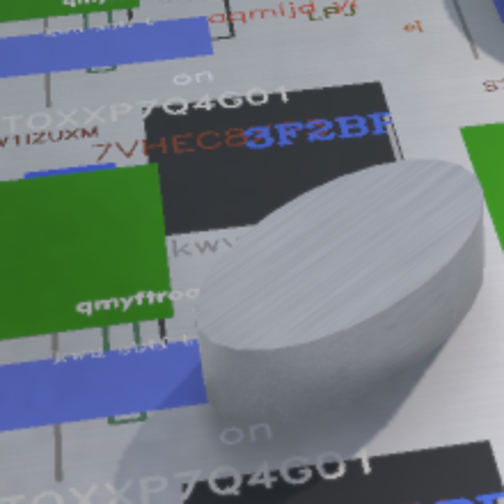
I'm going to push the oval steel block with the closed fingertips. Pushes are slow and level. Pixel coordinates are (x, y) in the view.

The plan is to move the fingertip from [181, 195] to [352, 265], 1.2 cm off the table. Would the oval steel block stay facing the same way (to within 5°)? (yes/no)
no
